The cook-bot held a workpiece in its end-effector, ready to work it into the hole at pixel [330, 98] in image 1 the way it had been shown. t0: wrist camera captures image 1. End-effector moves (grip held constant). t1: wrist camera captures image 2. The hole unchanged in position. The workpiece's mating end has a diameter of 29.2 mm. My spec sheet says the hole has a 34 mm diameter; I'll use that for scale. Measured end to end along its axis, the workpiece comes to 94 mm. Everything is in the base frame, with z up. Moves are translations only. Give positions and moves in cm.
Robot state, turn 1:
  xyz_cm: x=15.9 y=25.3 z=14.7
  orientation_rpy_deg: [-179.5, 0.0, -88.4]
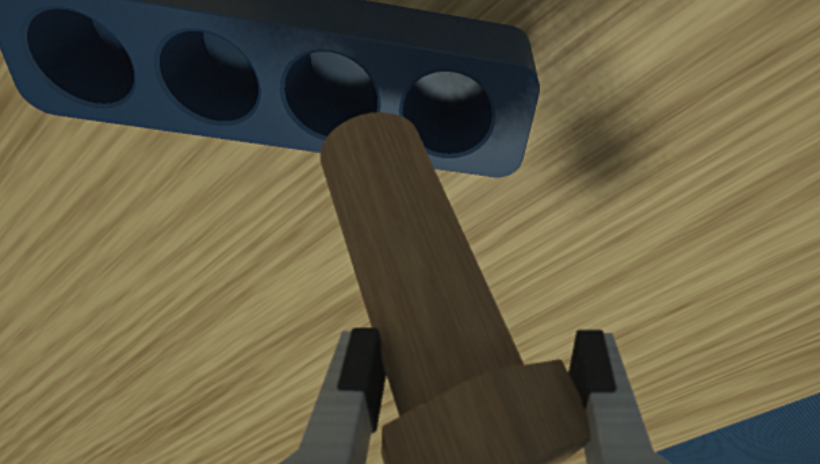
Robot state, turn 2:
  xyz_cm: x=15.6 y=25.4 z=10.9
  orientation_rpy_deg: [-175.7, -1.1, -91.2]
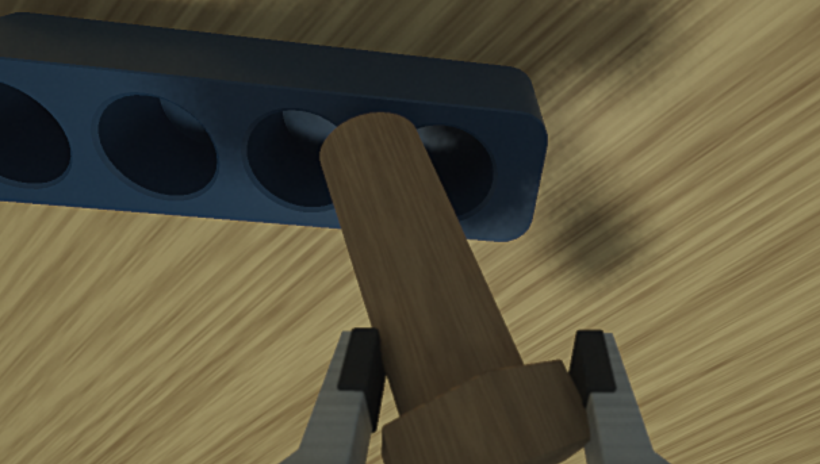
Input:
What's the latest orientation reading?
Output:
[-175.7, -1.1, -91.2]
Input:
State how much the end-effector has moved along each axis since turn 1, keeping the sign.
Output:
x=-0.3 y=0.1 z=-3.8
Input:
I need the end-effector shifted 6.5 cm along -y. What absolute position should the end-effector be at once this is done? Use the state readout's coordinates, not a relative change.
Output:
x=15.6 y=18.9 z=10.9
